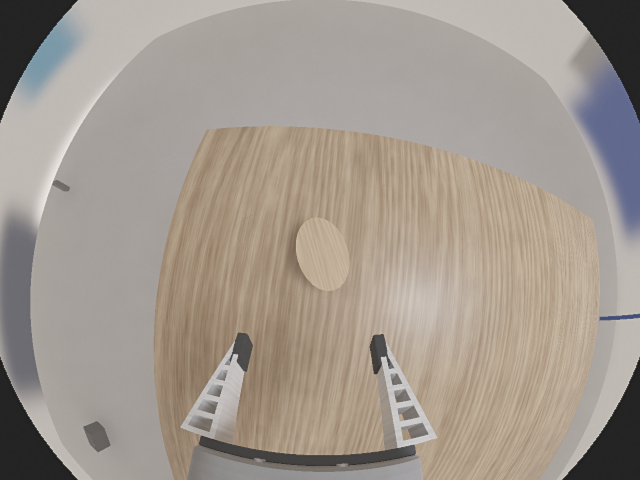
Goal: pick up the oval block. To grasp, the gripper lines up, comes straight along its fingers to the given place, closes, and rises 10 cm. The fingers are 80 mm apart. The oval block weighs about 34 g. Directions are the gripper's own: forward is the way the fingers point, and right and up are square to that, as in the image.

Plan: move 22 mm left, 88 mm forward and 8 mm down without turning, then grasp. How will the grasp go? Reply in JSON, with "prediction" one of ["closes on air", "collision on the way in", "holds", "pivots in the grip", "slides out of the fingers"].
{"prediction": "collision on the way in"}

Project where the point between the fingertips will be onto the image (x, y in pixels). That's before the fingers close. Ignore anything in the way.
(292, 268)

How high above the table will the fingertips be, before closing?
17 mm
